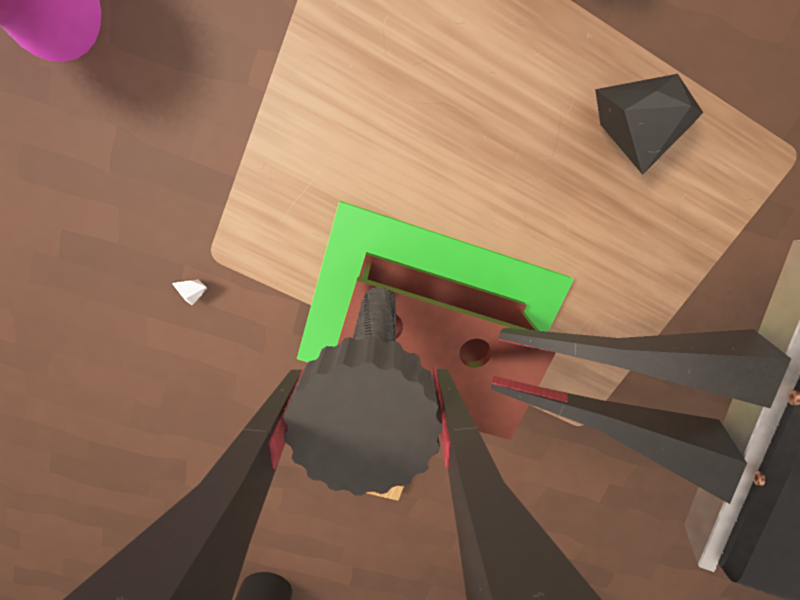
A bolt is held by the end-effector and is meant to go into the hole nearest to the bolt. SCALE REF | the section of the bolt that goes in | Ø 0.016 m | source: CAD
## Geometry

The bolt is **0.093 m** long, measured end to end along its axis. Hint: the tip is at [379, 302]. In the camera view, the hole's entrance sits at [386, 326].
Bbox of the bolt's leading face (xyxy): [363, 287, 394, 317]
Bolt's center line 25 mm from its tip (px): [376, 323]
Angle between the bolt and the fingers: 0°
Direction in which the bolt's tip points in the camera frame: [-0.01, -0.33, 0.94]
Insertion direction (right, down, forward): [0.00, -0.34, 0.94]
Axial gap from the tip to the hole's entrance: 8.4 mm
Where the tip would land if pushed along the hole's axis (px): [379, 296]

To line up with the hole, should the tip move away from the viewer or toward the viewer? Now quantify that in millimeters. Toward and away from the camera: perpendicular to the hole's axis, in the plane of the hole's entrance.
15.5 mm away

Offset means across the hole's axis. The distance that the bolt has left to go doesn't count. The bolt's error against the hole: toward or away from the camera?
Toward

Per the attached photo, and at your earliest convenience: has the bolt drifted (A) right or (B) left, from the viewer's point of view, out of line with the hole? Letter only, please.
B

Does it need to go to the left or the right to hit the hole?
right
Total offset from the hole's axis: 16.2 mm
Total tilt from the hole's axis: 0°
